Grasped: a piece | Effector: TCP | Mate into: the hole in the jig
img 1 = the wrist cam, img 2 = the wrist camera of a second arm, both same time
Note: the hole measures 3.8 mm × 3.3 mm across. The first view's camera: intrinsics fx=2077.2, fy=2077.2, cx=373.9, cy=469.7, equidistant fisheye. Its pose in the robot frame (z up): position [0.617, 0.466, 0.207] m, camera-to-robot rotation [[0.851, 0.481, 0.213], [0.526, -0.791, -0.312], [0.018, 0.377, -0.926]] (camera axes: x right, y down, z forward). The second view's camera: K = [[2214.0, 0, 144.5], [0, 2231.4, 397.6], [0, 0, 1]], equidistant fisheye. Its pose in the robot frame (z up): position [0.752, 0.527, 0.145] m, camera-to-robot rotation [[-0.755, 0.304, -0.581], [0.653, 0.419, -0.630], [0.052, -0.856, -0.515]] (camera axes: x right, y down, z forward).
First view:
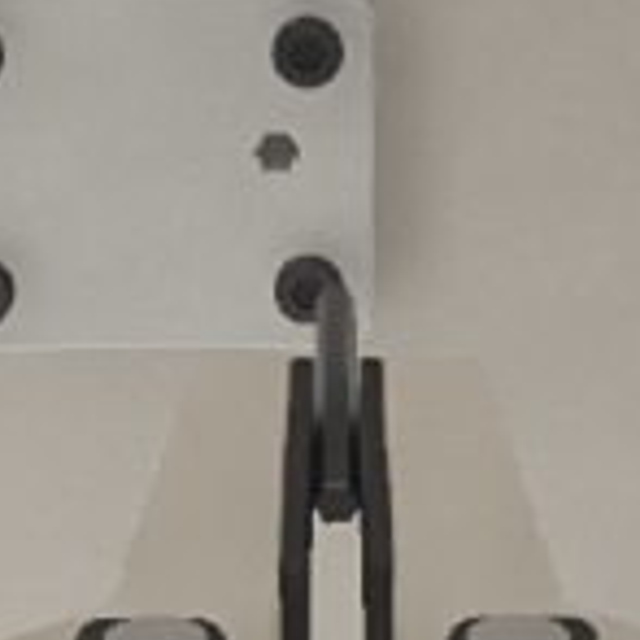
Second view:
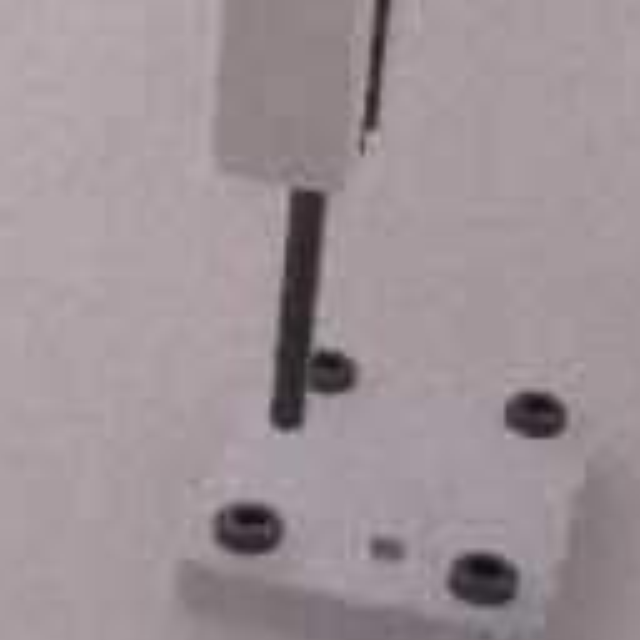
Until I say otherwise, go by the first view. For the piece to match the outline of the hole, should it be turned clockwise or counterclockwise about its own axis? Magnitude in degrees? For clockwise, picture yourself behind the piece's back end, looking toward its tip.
Unclear from this view: probably between 7 degrees clockwise and 22 degrees counterclockwise. I'd look again from closer, or from another side.
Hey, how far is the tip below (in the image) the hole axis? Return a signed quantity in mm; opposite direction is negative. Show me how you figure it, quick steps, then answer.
Tip at x=335, y=300, hole at x=278, y=152
Gap along the axis ≈ 12.8 mm
Pushed straight in, it lands at x=335, y=254
Its miss has a component of 102.0 px down in the image
Scale that way ≈ 11.7 px/mm
Offset = 102.0 / 11.7 = 8.7 mm
So: 8.7
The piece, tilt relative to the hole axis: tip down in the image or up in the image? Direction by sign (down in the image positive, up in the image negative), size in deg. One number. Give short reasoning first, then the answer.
Tip at x=335, y=300
30 mm back along its center line: x=336, y=442
If it were straight, that would be at x=336, y=442
The difference has a component of 0.0 px down in the image
At about 14.62 px/mm, that's 0.0 / 14.62 = 0.0 mm
Its back end leans asin(0.0 / 30) = 0° that way
So: 0
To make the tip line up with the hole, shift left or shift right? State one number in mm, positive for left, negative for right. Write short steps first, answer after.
Tip at x=335, y=300, hole at x=278, y=152
Gap along the axis ≈ 12.8 mm
Pushed straight in, it lands at x=335, y=254
Its miss has a component of 56.3 px right
Scale that way ≈ 12.13 px/mm
Offset = 56.3 / 12.13 = 4.6 mm
So: 4.6
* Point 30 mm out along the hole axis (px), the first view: x=267, y=255
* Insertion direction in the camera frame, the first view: [-0.02, -0.38, 0.93]
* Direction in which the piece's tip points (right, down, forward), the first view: [-0.02, -0.38, 0.93]
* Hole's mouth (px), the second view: x=388, y=549
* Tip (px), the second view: x=287, y=424
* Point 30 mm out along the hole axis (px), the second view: x=430, y=225
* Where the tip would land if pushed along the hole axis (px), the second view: x=273, y=557
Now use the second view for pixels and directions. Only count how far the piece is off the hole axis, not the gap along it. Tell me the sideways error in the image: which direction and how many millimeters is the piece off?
Left, 9.4 mm
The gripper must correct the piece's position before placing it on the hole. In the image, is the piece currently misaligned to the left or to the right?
To the left
